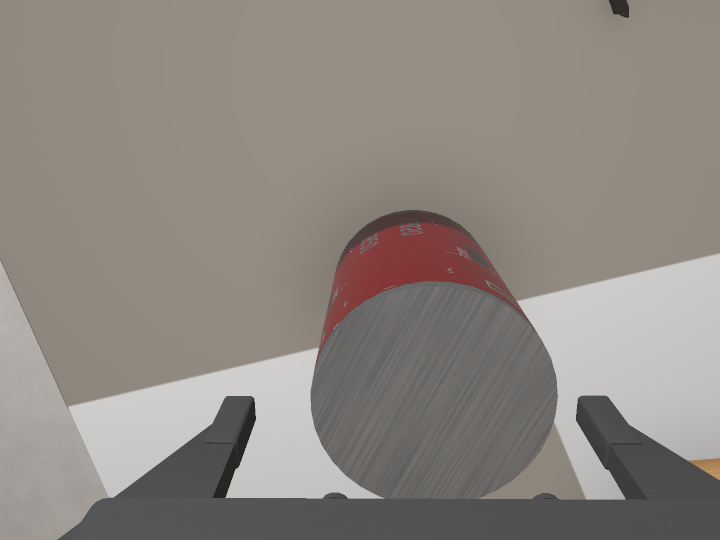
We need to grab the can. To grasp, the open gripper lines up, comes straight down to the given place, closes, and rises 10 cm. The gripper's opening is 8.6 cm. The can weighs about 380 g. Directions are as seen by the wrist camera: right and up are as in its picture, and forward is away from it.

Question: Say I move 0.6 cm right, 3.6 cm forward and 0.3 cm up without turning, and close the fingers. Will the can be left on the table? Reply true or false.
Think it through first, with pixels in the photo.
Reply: Open fingertips: (291, 375) and (553, 375)
Their height above the table: 9.2 cm
Way in: clear.
The fingers overlap it by 1.8 cm from their tips.
Width at the pads: 7.3 cm
Once gripped, the pads press on it head-on.
Weight: about 380 g
Center of mass: (420, 331), 0.1 cm horizontally from the middle of where it's gripped
The pads can hold that.
Answer: false

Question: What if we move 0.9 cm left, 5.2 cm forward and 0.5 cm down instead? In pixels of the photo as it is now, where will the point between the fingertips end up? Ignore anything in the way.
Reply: (376, 389)

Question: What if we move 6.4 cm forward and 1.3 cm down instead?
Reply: (399, 403)

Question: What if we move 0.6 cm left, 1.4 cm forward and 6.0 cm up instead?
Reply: (390, 191)

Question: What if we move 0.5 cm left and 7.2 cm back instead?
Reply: (426, 519)

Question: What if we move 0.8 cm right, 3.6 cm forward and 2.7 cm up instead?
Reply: (427, 302)

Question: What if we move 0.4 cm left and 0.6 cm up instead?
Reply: (399, 385)

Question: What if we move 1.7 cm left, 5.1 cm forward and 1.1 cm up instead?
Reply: (352, 345)

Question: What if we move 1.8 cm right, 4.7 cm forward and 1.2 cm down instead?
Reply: (452, 410)
